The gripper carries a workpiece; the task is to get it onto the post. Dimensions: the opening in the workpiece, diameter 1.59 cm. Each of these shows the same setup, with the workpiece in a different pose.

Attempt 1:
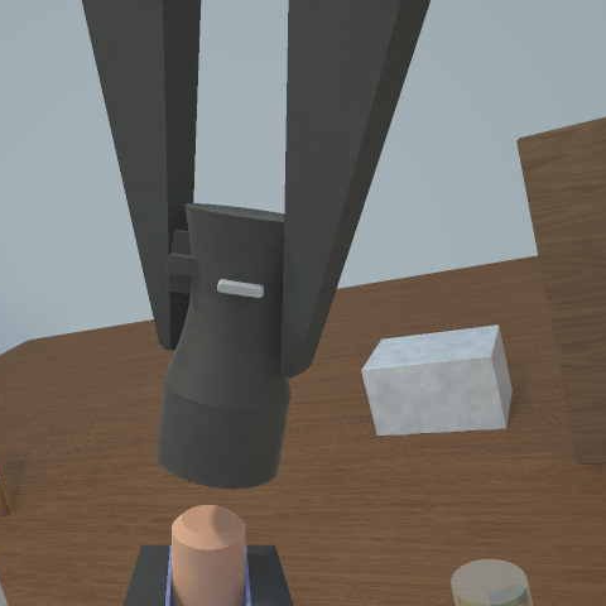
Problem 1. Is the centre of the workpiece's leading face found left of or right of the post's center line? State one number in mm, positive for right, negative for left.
1.6
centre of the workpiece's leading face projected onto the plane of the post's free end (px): (216, 515)

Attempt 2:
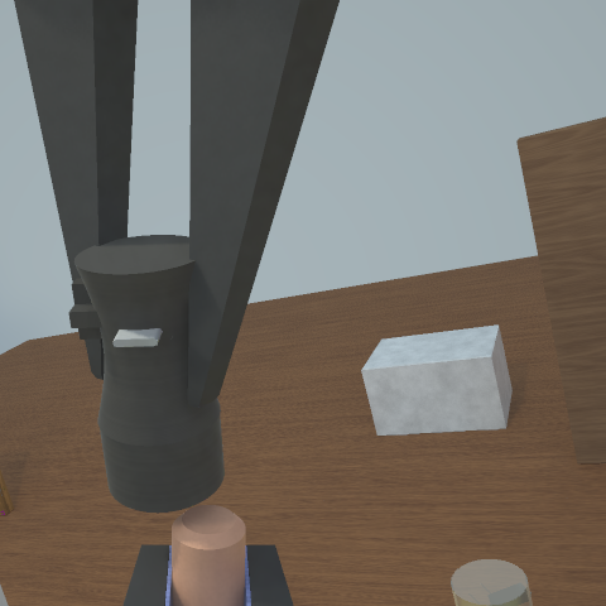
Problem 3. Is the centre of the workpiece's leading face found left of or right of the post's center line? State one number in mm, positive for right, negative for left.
-8.5
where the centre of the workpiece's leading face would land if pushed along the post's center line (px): (166, 497)

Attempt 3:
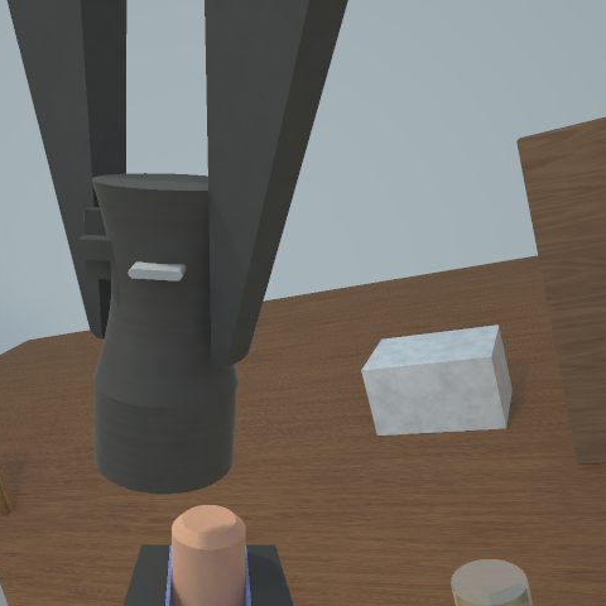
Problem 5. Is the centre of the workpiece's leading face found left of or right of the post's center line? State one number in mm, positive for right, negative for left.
-8.3
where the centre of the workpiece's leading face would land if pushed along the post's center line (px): (165, 551)

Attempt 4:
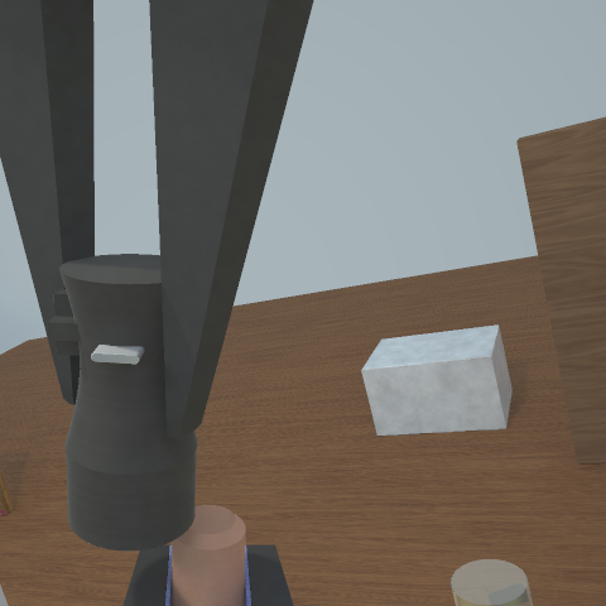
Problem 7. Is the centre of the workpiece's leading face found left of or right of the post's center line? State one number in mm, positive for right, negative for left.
-14.9
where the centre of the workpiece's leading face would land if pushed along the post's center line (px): (132, 527)

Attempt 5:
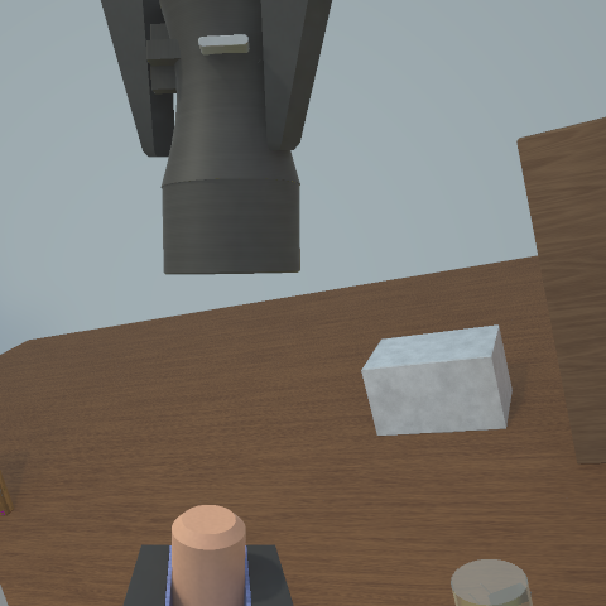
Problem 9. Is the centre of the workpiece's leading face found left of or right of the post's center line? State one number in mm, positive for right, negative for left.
3.9
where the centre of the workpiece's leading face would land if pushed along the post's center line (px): (228, 523)

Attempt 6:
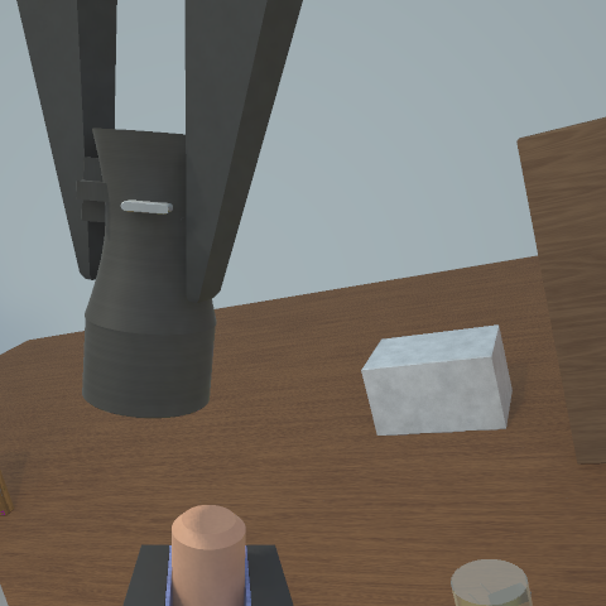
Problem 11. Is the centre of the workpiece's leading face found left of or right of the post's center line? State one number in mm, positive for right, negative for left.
-11.9
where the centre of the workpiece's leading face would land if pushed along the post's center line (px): (148, 515)

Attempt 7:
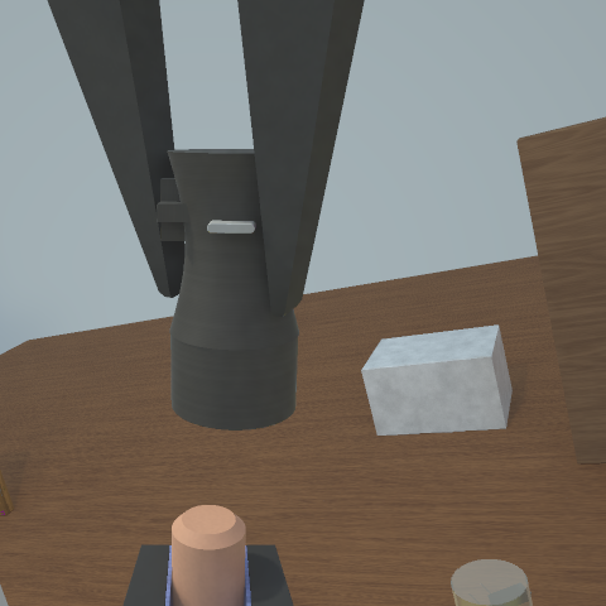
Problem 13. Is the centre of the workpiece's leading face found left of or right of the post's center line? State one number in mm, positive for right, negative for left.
4.6
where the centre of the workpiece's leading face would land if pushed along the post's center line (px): (231, 508)

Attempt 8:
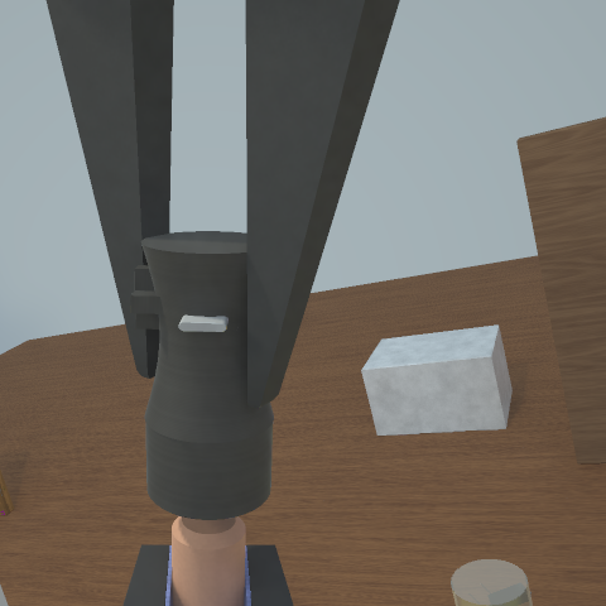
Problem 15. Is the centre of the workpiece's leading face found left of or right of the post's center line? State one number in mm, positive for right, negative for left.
0.0
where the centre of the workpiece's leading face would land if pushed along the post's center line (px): (208, 518)
